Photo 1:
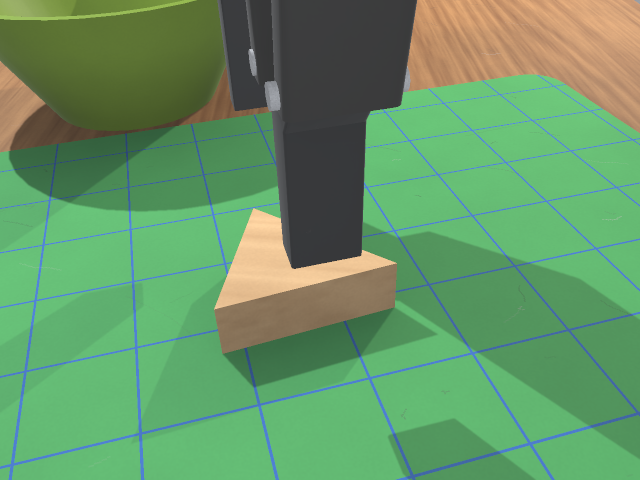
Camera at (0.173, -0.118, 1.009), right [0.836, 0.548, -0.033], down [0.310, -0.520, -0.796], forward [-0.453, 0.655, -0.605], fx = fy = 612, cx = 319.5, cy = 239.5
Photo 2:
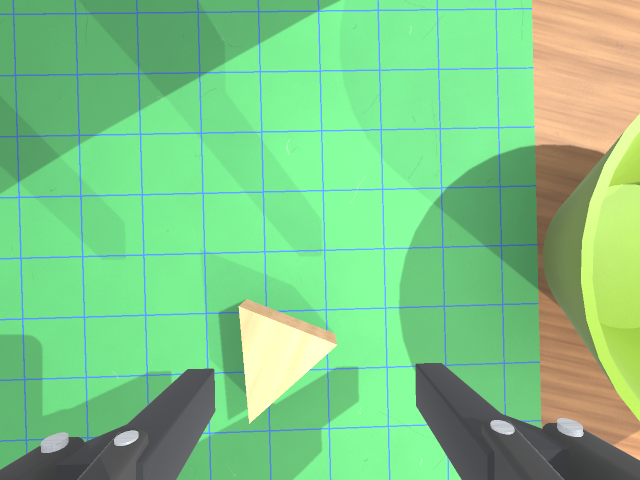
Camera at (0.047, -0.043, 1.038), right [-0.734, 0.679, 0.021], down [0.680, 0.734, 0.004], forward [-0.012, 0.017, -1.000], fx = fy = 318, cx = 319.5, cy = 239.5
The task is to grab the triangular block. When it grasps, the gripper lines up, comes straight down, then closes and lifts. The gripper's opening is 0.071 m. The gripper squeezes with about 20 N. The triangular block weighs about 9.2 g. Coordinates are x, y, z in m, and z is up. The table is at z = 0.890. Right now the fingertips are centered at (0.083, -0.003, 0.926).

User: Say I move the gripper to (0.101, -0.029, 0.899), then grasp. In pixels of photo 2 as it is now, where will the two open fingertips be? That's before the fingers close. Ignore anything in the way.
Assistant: (161, 347) and (324, 343)

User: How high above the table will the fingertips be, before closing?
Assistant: 0.009 m

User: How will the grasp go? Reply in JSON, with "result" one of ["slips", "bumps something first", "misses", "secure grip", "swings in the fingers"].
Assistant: {"result": "bumps something first"}

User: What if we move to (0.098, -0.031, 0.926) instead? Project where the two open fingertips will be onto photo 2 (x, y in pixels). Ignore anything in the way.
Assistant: (128, 364) and (331, 359)

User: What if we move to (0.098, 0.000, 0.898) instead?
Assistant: (213, 389) and (375, 385)

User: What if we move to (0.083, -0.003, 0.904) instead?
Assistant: (231, 365) and (398, 361)

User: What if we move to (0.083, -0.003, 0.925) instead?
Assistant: (214, 390) and (415, 385)

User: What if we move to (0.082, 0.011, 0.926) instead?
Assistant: (244, 419) and (444, 413)

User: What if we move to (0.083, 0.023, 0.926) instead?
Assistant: (265, 444) and (465, 438)
